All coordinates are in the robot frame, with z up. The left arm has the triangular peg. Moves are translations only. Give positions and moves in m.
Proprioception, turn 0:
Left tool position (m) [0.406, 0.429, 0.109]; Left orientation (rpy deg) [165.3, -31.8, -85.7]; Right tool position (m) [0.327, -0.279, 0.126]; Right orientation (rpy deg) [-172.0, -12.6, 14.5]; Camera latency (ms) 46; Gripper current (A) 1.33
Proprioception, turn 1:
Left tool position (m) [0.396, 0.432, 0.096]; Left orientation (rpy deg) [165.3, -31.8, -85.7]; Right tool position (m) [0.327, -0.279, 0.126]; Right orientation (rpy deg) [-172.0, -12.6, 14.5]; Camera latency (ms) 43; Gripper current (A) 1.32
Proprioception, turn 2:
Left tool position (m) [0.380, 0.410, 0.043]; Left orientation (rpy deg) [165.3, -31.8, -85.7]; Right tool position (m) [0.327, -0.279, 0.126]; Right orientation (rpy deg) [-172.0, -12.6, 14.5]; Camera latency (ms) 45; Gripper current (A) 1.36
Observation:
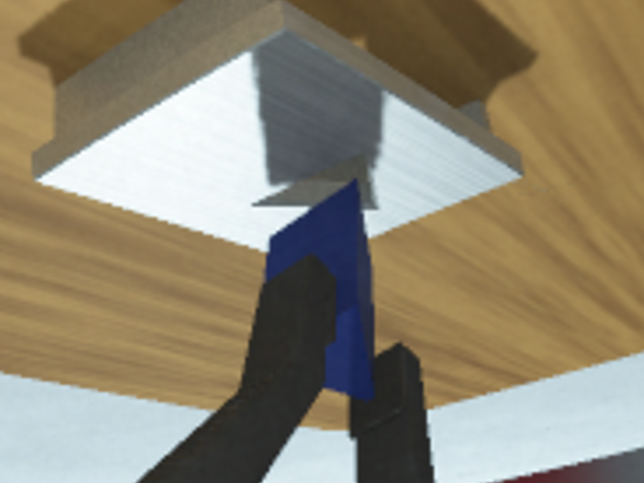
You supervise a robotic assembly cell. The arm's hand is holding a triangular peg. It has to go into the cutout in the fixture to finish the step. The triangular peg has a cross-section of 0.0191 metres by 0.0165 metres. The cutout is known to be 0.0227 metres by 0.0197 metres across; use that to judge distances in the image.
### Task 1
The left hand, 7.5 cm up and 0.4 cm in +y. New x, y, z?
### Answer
[0.380, 0.414, 0.118]
